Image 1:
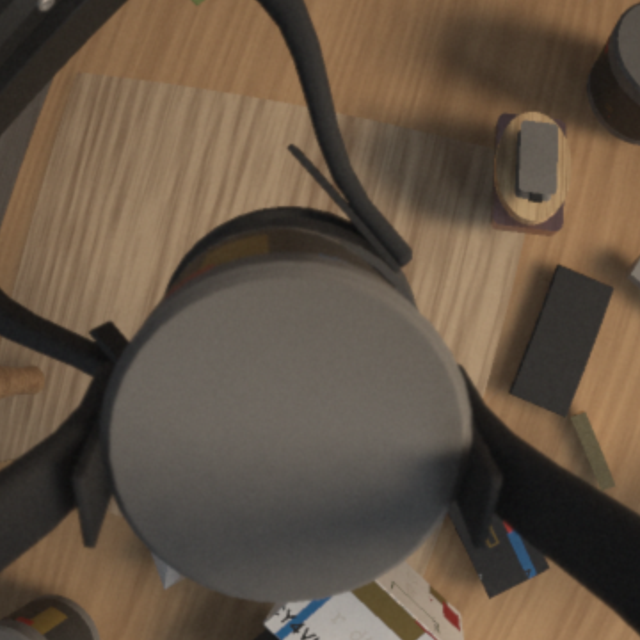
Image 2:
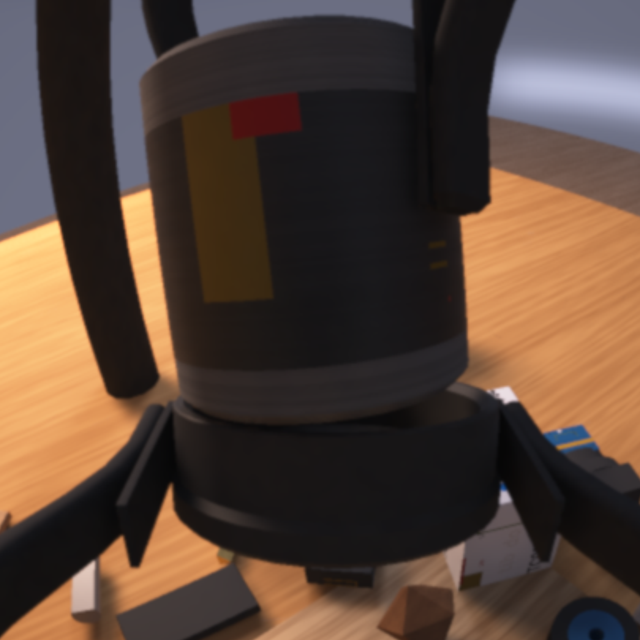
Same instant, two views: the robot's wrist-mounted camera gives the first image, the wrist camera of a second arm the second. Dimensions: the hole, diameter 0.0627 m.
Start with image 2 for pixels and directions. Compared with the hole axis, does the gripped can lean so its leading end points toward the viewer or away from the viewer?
Away
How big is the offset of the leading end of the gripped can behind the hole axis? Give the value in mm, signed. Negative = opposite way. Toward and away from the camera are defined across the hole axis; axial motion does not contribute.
-8.3
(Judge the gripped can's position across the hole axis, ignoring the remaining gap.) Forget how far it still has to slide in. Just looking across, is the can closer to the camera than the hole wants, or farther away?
closer
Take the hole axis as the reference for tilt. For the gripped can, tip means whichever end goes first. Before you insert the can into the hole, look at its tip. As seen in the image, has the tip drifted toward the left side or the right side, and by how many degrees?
The right side, 5 degrees
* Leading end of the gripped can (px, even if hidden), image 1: (278, 346)
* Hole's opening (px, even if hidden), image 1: (291, 366)
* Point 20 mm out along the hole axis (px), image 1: (295, 404)
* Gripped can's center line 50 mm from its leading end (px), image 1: (284, 423)
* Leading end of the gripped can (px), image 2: (324, 377)
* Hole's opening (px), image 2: (336, 394)
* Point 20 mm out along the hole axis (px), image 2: (335, 302)
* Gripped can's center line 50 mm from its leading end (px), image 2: (297, 127)
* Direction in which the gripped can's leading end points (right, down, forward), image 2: [0.11, 0.96, 0.27]
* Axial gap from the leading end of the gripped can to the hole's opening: 5.3 mm
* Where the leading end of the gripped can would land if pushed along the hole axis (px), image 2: (324, 402)
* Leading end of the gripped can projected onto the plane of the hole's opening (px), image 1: (277, 338)
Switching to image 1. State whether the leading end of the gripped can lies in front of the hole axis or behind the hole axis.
In front
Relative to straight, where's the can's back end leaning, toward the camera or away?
It's leaning toward the camera.
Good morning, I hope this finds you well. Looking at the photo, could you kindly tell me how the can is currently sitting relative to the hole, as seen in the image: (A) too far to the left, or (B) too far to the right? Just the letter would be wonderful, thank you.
A
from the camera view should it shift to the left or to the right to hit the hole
to the right
